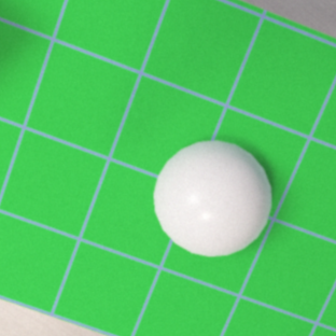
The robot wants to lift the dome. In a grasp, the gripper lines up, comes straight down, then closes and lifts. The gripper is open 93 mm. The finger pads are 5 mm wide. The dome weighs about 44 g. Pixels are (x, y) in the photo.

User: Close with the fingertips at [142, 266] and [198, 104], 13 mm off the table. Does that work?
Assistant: No.
